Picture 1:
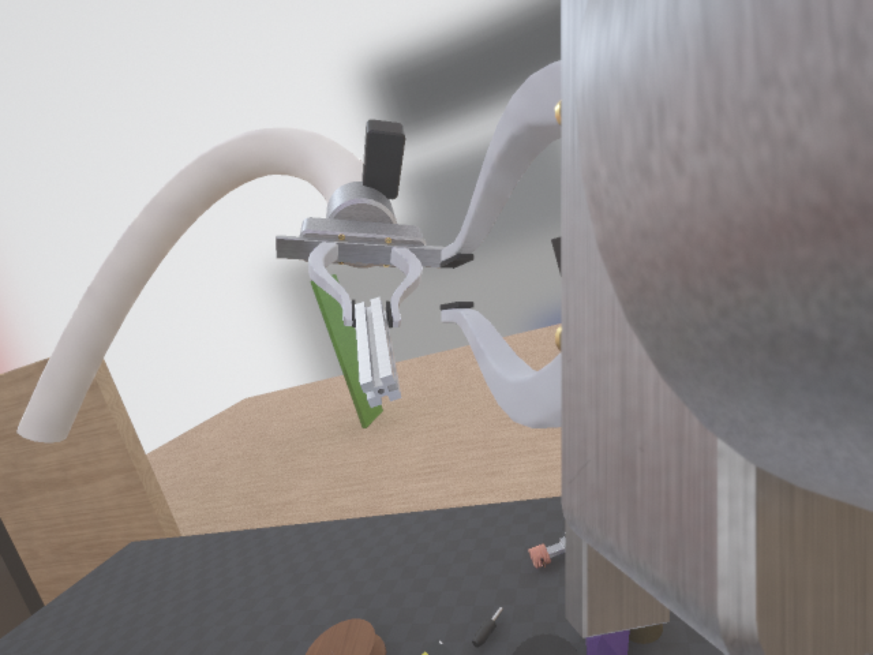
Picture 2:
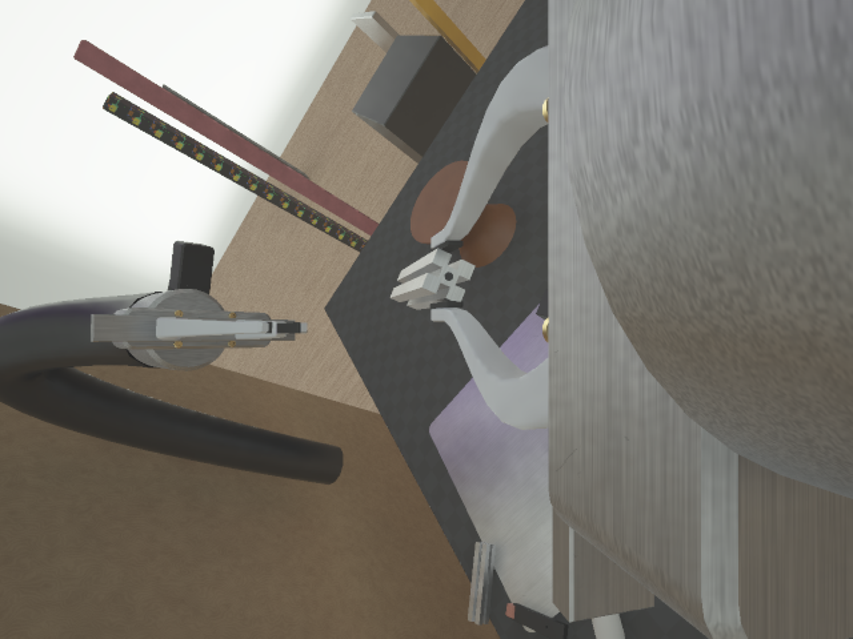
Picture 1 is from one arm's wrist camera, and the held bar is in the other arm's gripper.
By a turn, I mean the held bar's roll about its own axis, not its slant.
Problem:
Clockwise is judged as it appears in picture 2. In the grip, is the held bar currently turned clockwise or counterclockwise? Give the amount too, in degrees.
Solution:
23 degrees clockwise
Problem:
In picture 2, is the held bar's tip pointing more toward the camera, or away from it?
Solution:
Away
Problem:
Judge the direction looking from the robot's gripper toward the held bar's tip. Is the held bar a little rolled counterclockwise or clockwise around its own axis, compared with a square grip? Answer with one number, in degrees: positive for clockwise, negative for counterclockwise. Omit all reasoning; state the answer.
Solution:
+23
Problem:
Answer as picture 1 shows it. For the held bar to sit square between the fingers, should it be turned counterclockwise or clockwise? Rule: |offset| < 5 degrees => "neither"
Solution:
Clockwise
